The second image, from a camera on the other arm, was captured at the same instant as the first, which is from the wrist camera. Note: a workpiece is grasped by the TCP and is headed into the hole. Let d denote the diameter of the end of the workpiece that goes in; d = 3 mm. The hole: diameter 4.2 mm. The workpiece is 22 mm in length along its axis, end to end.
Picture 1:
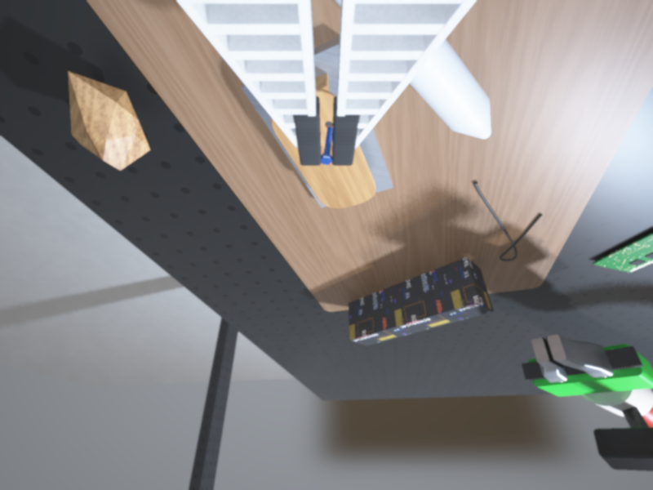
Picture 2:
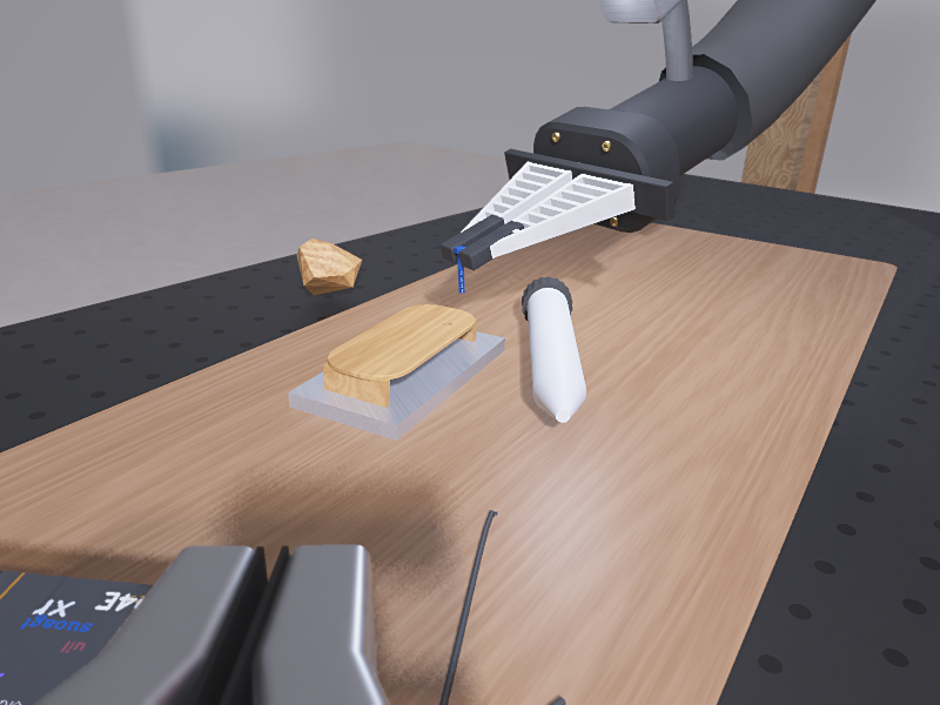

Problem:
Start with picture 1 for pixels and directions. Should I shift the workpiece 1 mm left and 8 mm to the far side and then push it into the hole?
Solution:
Not yet. Tilt the workpiece's tail end 5.1 deg right, pivoting on its tip. Then make that move, and push it straight in.
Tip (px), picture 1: (330, 128)
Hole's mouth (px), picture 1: (328, 124)
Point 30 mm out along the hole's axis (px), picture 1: (328, 165)
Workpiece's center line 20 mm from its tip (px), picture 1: (326, 158)
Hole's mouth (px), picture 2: (447, 324)
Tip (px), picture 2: (461, 292)
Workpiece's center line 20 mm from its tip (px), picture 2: (460, 250)
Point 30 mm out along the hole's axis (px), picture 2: (448, 263)
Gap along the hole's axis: 14 mm
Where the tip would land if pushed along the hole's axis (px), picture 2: (461, 320)
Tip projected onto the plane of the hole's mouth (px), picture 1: (330, 110)

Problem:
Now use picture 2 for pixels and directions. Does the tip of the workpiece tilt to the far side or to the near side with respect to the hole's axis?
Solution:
Near side
